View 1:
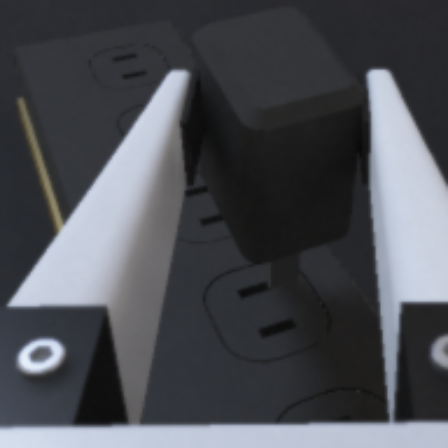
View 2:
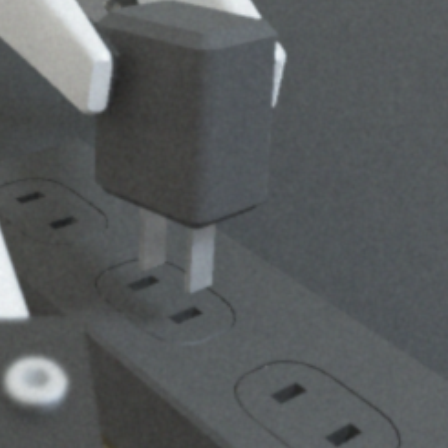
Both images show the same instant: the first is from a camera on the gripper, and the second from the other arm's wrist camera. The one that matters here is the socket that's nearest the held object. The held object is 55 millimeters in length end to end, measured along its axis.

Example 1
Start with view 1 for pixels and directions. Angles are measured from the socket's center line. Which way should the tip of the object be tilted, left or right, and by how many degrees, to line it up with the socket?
Right, 2.6 degrees

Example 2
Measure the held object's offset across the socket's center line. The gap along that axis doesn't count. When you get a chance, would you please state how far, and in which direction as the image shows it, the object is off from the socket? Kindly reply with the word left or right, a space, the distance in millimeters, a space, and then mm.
right 2 mm

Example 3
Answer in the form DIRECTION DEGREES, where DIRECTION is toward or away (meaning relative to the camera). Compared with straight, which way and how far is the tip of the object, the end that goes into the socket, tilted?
away 9.9

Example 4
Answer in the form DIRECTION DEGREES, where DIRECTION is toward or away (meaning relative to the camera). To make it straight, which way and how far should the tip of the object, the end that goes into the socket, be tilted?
toward 9.9

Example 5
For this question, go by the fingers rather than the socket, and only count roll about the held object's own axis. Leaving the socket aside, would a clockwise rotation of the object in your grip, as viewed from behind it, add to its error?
No

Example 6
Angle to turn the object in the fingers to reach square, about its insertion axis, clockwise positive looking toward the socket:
+25.1°

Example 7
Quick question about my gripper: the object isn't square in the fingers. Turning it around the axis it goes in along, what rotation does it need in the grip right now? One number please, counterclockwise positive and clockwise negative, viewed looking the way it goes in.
-25.1°

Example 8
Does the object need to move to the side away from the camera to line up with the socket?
No
